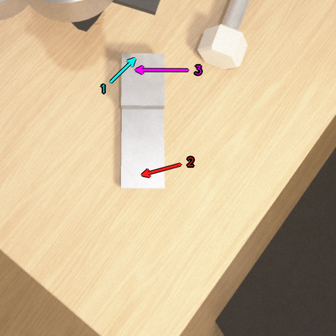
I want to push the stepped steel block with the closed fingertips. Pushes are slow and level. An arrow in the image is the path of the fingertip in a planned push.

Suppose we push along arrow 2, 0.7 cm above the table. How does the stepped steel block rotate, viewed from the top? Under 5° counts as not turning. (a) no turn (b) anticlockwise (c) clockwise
c
